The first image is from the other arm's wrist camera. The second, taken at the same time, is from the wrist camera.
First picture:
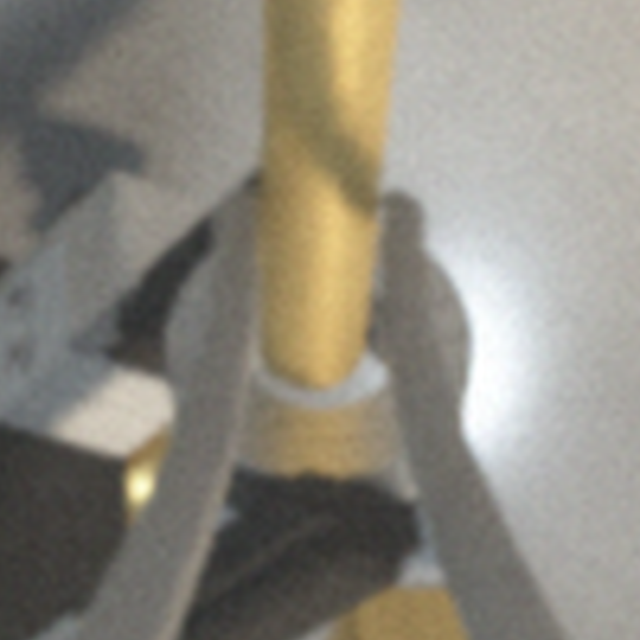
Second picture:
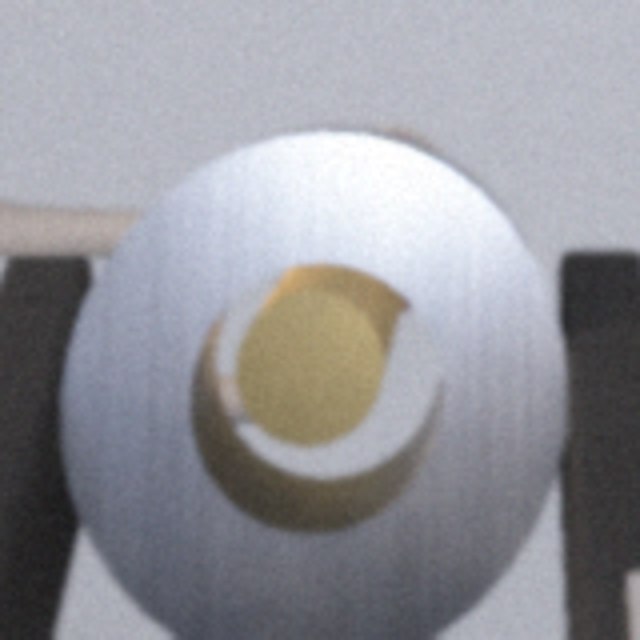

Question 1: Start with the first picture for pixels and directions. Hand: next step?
Tilt the held spacer's back end 2.4 deg closer to the camera, pivoting on its leading end. Then guide it straight on.
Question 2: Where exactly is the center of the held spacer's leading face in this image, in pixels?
x=320, y=340
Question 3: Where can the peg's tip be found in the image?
x=311, y=345
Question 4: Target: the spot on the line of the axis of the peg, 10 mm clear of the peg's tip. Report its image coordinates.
x=308, y=398
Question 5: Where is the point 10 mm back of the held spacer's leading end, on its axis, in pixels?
x=320, y=389
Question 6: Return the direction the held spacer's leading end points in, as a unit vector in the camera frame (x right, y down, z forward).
[0.00, -0.57, -0.82]
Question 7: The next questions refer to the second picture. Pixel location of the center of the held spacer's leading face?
x=330, y=355
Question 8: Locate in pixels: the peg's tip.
x=309, y=368
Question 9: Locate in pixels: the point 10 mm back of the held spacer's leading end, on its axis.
x=320, y=386
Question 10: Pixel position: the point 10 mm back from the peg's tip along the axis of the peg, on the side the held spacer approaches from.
x=292, y=406
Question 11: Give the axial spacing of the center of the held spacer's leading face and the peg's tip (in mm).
2
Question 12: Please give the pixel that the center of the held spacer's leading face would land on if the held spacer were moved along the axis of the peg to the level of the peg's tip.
x=332, y=350
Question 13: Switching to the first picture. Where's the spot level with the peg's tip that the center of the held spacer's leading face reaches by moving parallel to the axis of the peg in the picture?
x=321, y=331
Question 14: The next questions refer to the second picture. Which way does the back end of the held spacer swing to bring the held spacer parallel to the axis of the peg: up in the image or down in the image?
down
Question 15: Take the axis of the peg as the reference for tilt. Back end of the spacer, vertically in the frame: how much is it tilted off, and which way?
2.3°, up
